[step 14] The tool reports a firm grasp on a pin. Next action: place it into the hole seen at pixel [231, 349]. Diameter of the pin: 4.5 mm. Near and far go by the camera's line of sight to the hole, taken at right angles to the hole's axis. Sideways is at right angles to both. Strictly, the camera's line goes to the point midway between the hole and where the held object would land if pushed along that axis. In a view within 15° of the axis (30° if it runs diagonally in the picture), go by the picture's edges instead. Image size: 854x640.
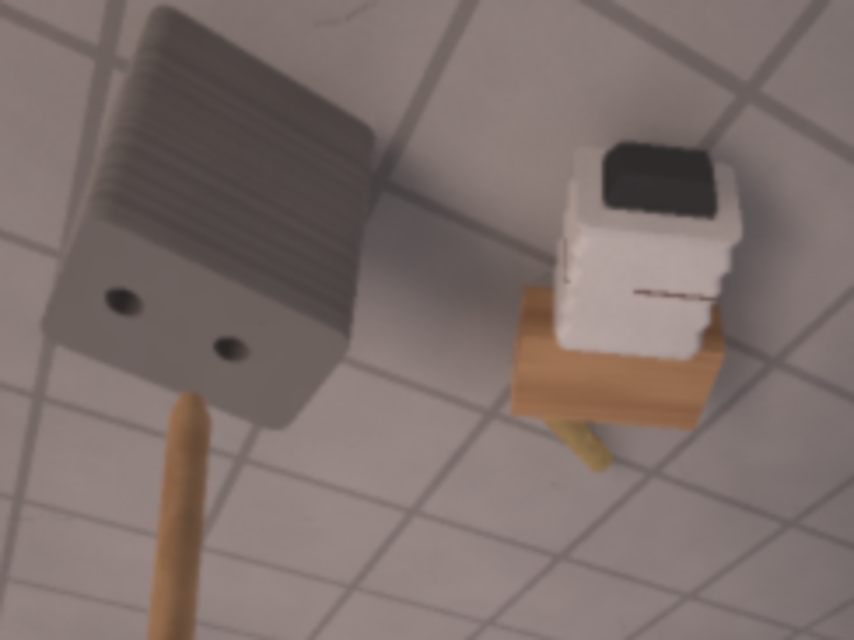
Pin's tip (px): x=192, y=399
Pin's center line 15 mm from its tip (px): x=181, y=520
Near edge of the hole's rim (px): x=234, y=337
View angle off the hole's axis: 49 degrees
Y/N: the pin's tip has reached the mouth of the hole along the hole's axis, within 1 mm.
No
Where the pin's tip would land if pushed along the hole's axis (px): x=228, y=236
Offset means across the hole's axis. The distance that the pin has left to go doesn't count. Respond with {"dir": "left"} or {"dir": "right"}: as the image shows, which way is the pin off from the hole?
{"dir": "left"}
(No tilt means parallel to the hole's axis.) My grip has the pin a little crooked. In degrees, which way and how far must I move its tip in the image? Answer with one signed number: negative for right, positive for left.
-6°
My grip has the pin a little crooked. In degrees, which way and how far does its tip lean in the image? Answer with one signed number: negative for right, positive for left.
6°
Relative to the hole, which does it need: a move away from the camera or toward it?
away
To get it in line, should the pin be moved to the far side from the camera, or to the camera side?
To the far side from the camera, 20 mm.
